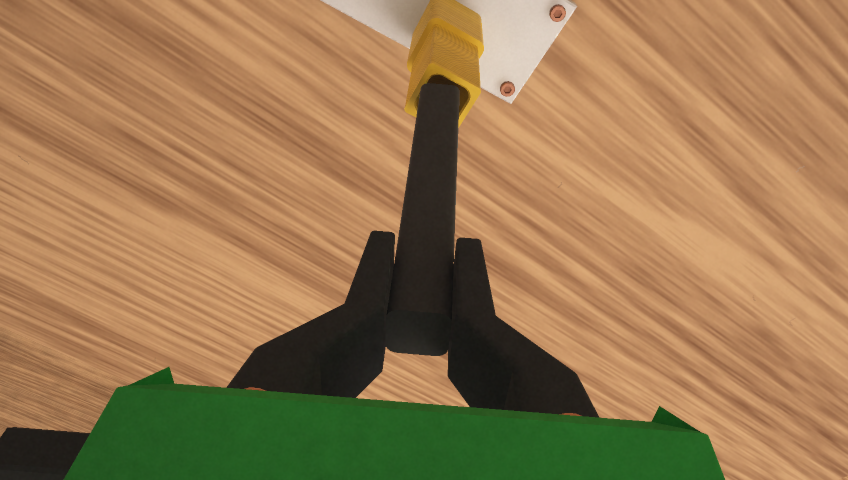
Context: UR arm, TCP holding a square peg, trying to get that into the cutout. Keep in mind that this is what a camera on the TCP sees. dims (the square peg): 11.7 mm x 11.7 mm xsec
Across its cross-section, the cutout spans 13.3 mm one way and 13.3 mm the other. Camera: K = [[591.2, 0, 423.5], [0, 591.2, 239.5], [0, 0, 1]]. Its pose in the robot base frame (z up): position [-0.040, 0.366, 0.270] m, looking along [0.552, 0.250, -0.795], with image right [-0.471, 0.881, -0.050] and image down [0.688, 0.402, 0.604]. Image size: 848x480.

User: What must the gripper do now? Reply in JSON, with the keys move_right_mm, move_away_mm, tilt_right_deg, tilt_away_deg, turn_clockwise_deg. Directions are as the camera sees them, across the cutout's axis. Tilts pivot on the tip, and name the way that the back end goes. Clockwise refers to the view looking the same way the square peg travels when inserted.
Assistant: {"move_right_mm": 0.9, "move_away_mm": 0.5, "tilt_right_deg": 1, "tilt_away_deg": -3, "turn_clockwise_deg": 25}
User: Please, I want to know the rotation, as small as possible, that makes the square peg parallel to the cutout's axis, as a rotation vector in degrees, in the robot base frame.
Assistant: [1, -3, 0]
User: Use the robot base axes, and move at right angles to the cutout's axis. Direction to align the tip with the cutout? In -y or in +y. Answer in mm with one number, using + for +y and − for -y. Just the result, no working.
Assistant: 1
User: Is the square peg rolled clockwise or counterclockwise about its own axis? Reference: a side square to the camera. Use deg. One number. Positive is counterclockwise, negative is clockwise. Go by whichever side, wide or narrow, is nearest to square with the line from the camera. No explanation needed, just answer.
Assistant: 1
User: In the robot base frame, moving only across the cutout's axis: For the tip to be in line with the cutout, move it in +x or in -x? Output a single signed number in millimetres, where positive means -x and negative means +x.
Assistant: 0
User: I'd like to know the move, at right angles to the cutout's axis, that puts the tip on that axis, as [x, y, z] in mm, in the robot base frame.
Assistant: [0.1, 1.1, 0.0]
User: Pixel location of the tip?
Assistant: x=439, y=102
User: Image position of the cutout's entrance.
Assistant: x=442, y=100
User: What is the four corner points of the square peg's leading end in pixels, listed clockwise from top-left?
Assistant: x=420, y=82, x=460, y=85, x=456, y=121, x=418, y=118
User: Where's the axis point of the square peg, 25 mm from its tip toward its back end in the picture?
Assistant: x=435, y=145
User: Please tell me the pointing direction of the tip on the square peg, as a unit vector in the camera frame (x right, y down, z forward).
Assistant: [0.06, -0.64, 0.77]
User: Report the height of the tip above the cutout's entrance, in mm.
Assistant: 3 mm
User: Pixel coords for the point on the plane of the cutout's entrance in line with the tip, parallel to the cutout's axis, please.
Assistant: x=439, y=98
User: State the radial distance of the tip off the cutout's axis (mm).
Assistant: 1 mm
